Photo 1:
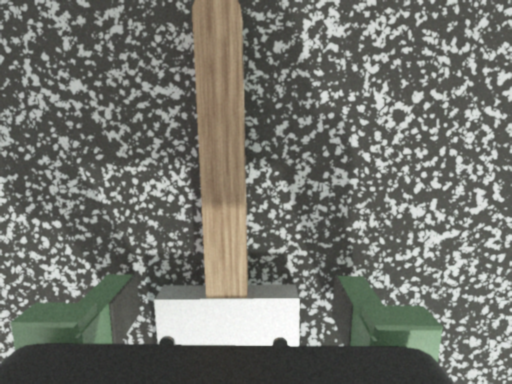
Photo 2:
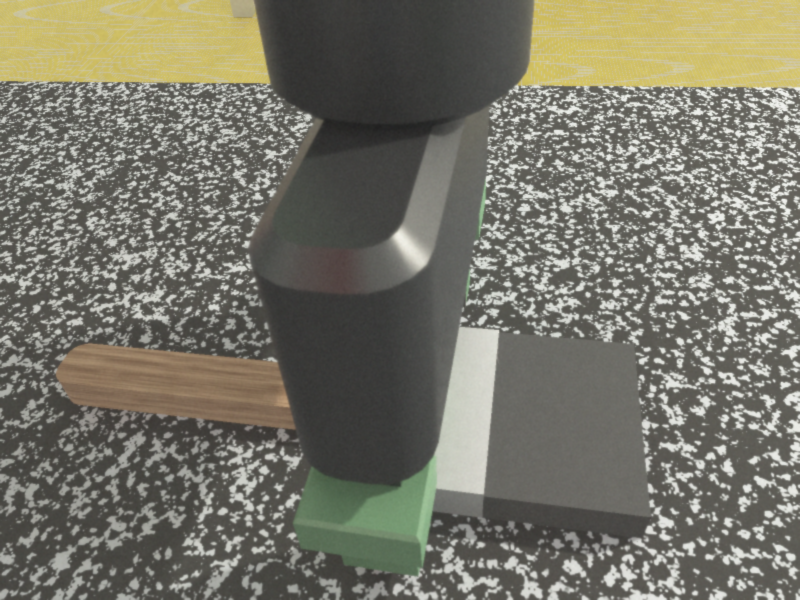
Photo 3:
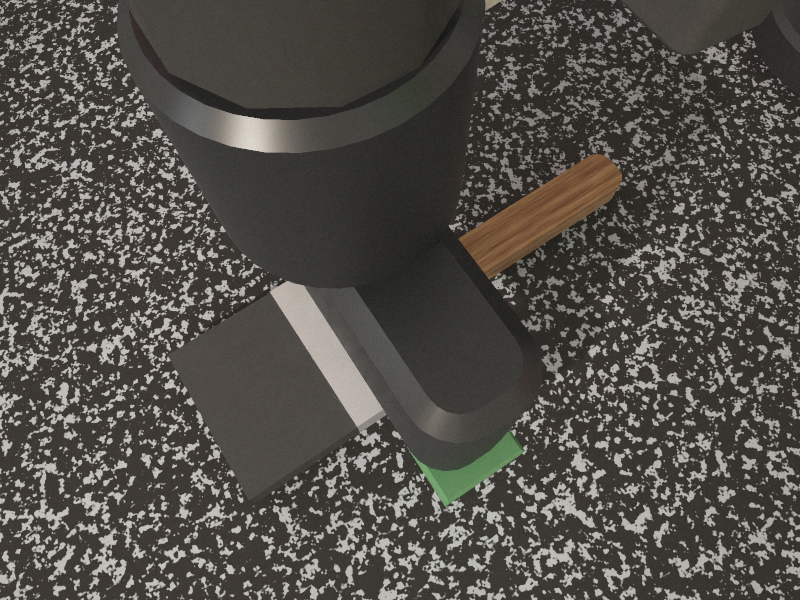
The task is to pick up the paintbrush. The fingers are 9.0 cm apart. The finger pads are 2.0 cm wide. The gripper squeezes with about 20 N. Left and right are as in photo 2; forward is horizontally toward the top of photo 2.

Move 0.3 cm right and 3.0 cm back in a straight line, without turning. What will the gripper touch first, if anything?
The paintbrush
